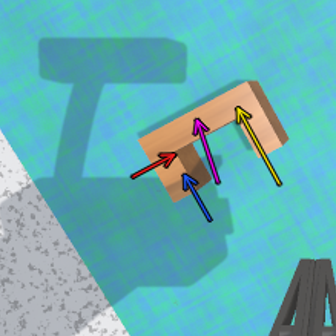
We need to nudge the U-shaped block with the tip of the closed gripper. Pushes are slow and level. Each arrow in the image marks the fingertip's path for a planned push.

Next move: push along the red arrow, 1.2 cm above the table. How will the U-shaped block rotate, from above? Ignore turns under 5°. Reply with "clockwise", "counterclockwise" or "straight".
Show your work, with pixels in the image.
The push goes from [132, 176] to [174, 154].
In the image, it goes mostly right.
The center of mass is at [213, 133].
The push's line passes through the center of mass.
Pushing right, through the center of mass, slides it with almost no turn.
Answer: straight
